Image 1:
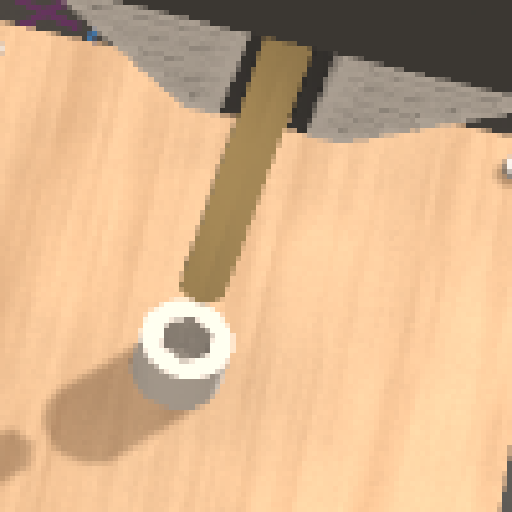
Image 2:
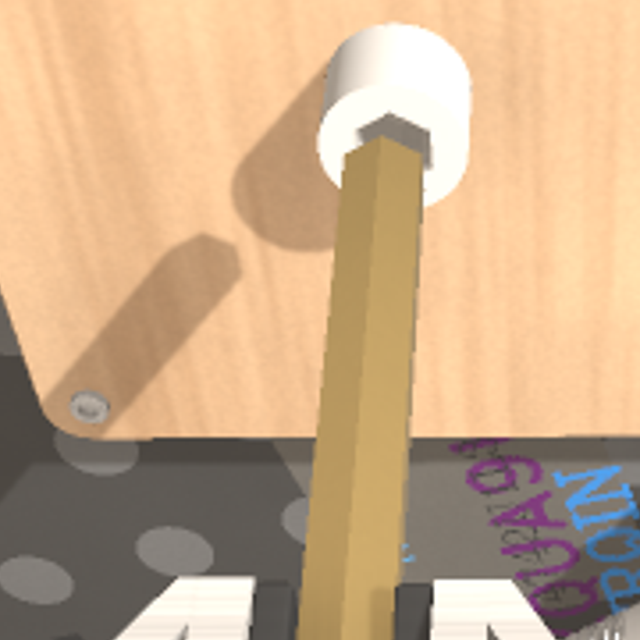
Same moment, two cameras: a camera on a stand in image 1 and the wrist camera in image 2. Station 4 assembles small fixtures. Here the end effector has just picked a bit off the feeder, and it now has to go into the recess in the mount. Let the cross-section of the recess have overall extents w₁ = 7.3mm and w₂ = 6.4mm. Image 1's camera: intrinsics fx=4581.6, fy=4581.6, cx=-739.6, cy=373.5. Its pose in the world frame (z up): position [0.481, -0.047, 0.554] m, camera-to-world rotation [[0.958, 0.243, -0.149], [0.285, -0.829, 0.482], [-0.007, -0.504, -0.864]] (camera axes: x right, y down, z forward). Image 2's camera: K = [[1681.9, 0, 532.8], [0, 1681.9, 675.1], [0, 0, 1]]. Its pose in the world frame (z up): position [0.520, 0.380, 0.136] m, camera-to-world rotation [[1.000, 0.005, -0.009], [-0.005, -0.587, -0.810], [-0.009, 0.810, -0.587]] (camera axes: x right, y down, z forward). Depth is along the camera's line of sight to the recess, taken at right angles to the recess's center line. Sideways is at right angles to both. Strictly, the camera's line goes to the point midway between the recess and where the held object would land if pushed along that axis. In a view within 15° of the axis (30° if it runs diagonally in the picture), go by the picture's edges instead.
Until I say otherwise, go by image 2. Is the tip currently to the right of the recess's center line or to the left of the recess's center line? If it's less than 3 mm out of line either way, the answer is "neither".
neither

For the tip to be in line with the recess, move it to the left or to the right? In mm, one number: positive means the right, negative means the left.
0.6

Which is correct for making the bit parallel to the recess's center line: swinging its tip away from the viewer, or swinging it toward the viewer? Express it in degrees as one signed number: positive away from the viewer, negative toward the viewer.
1

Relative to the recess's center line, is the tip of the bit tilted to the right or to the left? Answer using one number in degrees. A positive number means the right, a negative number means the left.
-1

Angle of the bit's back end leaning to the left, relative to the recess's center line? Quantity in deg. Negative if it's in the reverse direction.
-1

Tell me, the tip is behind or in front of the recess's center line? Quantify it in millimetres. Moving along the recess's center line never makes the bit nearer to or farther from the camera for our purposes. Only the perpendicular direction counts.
In front, 4.0 mm

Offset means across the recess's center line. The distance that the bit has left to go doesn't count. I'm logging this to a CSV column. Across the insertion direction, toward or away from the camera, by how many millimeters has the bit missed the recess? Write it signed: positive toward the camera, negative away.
4.0
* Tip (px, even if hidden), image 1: (202, 284)
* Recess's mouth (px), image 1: (187, 339)
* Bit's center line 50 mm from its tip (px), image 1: (272, 86)
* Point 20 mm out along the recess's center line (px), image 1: (212, 261)
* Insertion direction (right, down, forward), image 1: [0.01, 0.50, 0.86]
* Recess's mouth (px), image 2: (393, 149)
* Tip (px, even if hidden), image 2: (384, 168)
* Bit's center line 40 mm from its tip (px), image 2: (353, 572)
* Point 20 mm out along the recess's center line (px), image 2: (378, 314)
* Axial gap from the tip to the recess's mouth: 7.8 mm
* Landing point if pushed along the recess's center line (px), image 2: (390, 108)
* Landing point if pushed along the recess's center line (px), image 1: (193, 314)

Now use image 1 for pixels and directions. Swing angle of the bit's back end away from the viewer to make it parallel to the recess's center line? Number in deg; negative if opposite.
1

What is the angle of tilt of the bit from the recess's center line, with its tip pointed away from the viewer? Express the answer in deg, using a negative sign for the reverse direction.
1
